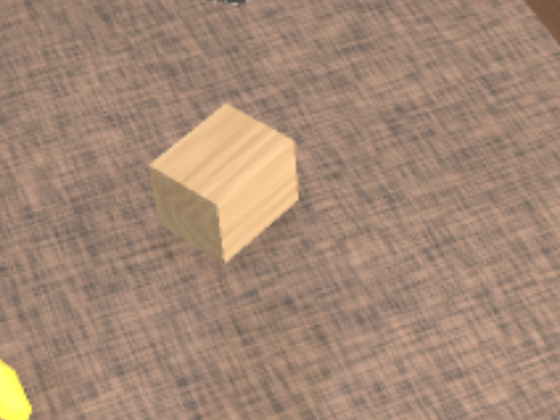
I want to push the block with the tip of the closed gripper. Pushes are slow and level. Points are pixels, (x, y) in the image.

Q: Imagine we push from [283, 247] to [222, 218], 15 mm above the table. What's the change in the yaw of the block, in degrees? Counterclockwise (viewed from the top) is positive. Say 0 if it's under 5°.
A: -24
